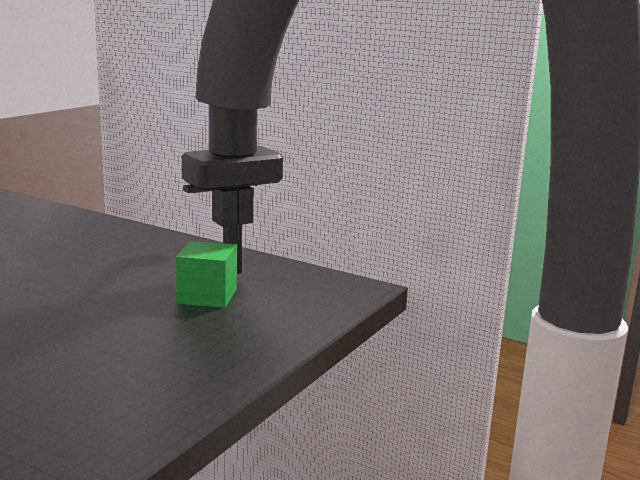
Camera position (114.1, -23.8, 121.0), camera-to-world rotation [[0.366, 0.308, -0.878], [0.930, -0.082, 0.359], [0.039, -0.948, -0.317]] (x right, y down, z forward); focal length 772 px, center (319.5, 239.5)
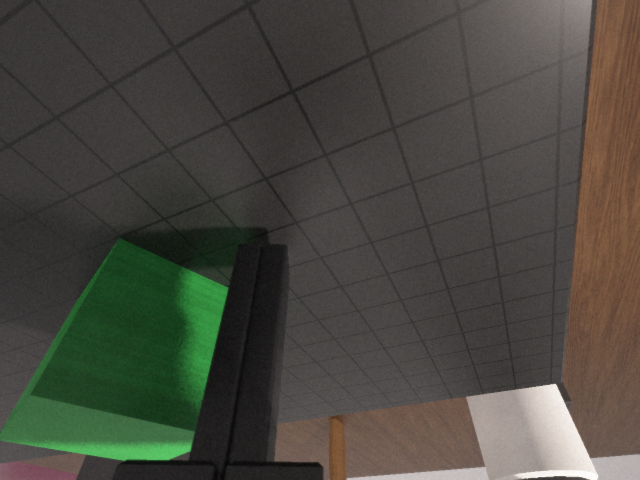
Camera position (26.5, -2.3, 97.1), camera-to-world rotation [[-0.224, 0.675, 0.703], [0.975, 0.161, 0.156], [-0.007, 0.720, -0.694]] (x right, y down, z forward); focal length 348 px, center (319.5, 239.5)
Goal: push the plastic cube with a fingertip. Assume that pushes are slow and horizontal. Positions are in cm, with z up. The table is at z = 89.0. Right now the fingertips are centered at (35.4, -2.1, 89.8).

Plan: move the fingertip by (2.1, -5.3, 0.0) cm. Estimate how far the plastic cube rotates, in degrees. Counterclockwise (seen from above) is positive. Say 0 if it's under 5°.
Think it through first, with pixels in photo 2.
The push goes from (265, 262) to (105, 278).
In photo 2, it goes mostly left.
The center of mass is at (138, 359). Projected to the push's height, it's at (154, 316).
The push's line passes above the center of mass.
Pushing left, above the center of mass, turns it counterclockwise.
Answer: 35
